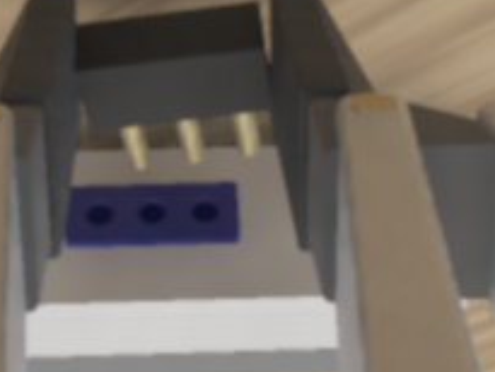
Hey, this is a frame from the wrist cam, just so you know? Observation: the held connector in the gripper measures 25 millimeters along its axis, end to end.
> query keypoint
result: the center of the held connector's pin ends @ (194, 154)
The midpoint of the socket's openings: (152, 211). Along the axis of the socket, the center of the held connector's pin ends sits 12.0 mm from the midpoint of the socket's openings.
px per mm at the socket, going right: 6.6
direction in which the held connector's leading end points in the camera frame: [0.15, 0.69, 0.71]
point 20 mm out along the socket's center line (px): (148, 127)
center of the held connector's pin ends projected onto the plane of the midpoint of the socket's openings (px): (195, 203)
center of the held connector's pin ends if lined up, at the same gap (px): (149, 162)

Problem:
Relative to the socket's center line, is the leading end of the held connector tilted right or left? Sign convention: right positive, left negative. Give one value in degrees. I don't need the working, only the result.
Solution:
8.2

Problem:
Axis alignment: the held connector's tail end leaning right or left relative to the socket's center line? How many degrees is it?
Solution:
left, 8.2 deg

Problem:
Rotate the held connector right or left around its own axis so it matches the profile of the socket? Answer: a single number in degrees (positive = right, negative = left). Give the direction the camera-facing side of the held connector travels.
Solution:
-0.1

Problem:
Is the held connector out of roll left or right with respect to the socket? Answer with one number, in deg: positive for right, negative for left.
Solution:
0.1
